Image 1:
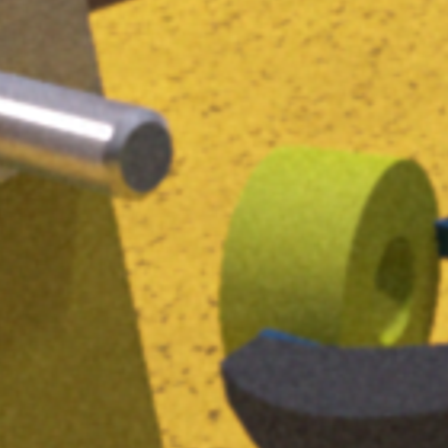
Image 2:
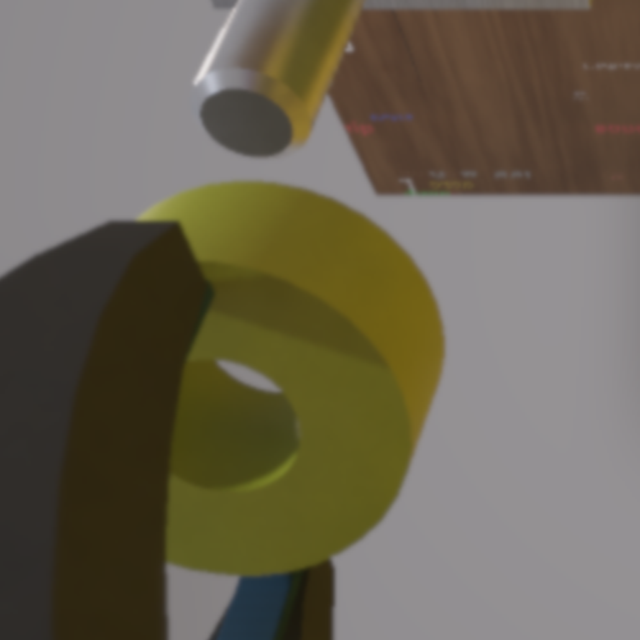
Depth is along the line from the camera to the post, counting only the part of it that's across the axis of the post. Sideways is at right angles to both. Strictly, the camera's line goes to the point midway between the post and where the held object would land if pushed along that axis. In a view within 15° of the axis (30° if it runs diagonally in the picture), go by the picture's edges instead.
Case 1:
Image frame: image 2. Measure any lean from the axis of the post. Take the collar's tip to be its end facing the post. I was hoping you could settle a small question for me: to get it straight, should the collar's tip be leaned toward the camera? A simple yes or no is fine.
Yes

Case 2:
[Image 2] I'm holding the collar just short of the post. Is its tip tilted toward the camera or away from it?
Away from the camera.

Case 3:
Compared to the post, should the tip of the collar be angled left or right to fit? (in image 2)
Left.

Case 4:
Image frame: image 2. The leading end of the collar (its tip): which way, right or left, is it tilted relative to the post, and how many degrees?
Right, 6°

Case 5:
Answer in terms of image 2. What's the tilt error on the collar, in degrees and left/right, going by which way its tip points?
6° right

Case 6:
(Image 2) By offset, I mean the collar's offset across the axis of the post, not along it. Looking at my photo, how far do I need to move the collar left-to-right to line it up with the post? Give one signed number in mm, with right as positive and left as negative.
-8.1 mm
